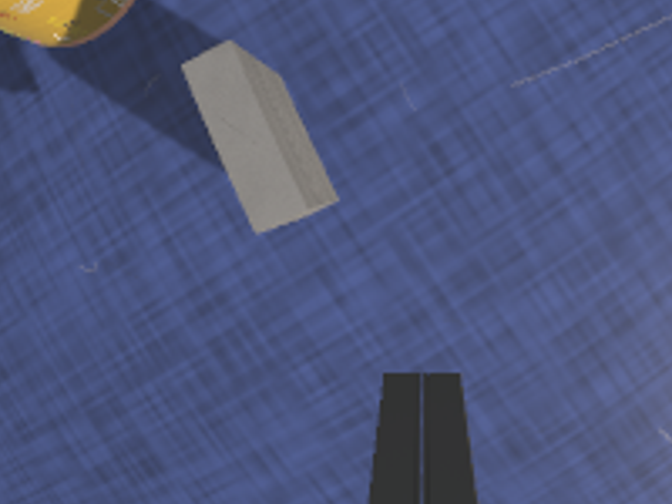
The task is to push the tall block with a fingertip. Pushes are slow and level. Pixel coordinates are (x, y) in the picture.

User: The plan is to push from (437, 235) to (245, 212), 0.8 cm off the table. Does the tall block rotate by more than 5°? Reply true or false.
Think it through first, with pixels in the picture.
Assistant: In the picture, it goes mostly left.
The center of mass is at (269, 142). Projected to the push's height, it's at (285, 145).
The push's line passes below the center of mass.
Pushing left, below the center of mass, turns it clockwise.
Answer: true
